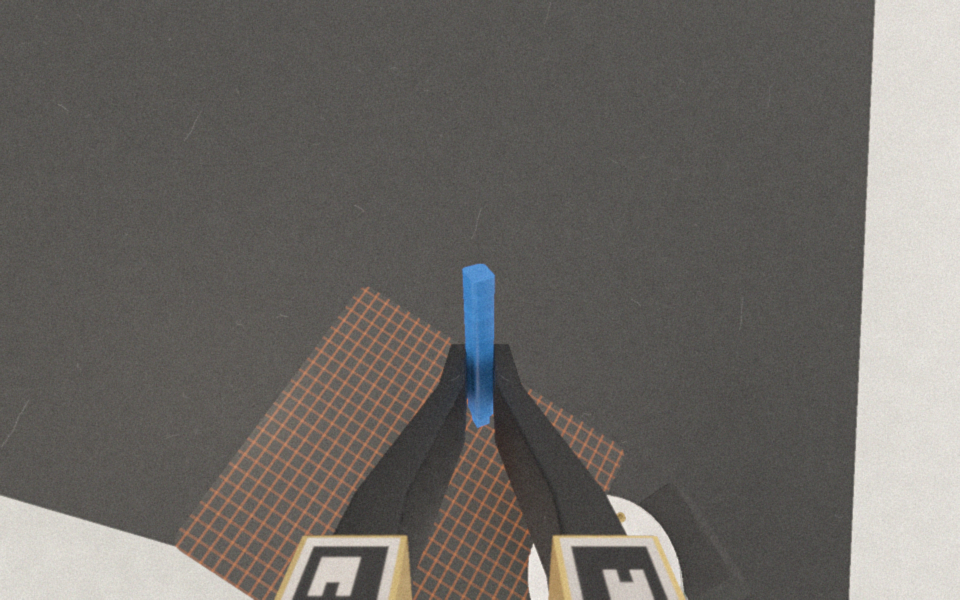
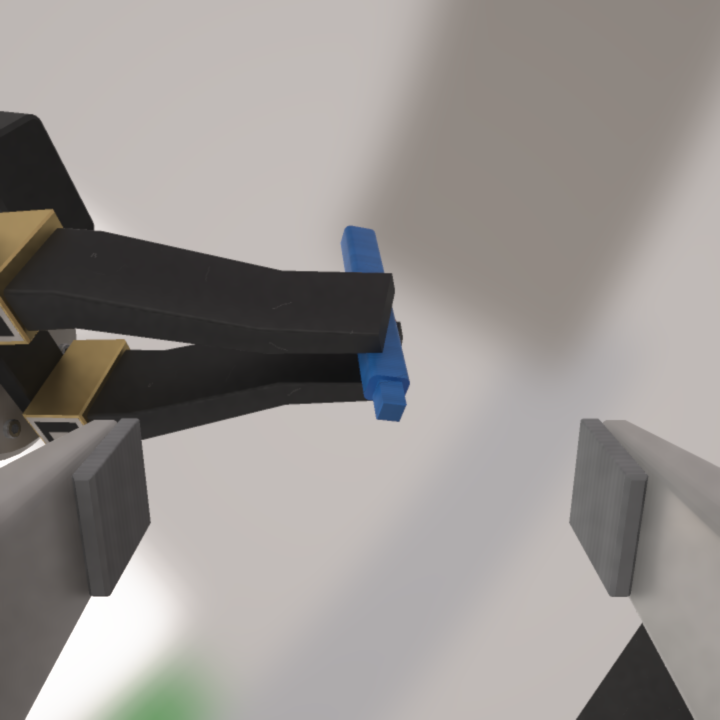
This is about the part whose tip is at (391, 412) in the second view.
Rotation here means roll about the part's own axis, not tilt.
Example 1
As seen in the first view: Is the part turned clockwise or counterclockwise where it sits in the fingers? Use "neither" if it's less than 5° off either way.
Counterclockwise
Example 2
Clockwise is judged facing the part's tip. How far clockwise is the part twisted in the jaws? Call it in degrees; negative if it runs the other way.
25
